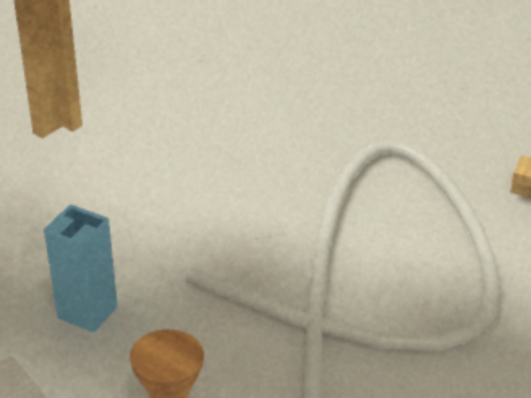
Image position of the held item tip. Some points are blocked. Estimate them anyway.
(52, 127)
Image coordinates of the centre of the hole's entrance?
(76, 224)
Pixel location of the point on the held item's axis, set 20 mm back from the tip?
(45, 72)
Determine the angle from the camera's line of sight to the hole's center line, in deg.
51
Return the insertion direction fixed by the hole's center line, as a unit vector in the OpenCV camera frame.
[-0.02, 0.68, 0.73]
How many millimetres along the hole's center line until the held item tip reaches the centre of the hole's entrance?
40.4 mm
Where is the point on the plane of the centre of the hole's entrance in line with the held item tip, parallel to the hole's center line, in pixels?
(66, 225)
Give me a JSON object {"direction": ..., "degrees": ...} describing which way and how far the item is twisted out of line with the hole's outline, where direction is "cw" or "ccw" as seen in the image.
{"direction": "cw", "degrees": 11}
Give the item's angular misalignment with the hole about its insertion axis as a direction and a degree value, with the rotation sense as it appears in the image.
clockwise 11 deg
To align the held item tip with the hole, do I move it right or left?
right
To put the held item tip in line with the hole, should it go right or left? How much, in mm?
3.6 mm right
